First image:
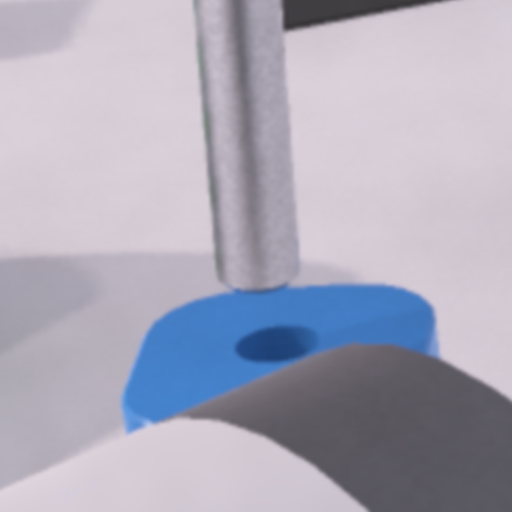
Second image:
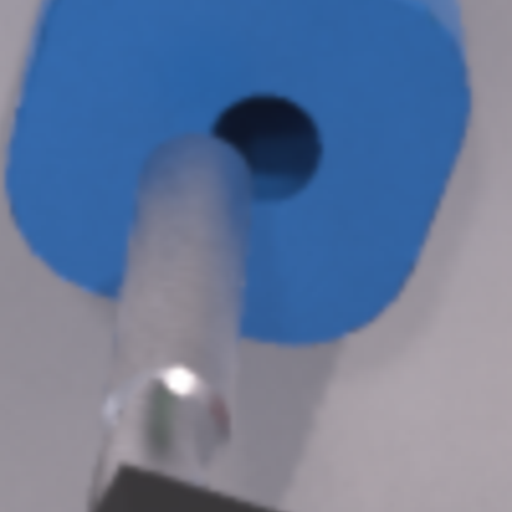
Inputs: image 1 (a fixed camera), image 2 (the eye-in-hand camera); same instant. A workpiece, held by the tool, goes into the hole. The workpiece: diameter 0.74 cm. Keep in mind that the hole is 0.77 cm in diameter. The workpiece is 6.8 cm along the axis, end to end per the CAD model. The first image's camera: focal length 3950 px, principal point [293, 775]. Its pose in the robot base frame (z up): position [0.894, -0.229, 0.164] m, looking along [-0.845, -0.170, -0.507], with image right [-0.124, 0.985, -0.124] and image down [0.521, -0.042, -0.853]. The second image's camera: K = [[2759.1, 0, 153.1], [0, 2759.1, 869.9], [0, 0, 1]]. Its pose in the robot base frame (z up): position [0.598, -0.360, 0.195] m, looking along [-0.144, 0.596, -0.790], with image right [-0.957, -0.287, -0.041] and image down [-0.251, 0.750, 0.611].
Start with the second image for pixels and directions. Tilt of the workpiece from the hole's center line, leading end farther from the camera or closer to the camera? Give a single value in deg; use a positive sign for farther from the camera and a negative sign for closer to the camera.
-3.0
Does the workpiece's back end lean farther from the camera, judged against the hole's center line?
Yes
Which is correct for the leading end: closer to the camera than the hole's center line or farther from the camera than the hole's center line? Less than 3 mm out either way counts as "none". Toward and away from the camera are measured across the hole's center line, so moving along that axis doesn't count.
none
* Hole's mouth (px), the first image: [277, 343]
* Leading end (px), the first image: [259, 279]
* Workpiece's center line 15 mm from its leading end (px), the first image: [246, 118]
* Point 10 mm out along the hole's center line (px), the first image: [263, 240]
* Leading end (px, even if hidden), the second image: [196, 181]
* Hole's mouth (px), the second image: [264, 149]
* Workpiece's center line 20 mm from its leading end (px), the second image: [176, 338]
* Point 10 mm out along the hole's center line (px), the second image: [262, 212]
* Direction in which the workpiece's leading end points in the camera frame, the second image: [0.07, -0.65, 0.76]
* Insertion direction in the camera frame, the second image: [0.04, -0.61, 0.79]
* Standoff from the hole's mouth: 8.3 mm
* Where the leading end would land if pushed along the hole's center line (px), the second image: [199, 130]
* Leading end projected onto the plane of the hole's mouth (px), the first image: [271, 365]
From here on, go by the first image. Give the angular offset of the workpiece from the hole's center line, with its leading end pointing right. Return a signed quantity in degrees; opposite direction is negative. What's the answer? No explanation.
-3.1
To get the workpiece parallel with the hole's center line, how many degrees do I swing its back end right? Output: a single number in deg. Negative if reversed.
-3.1
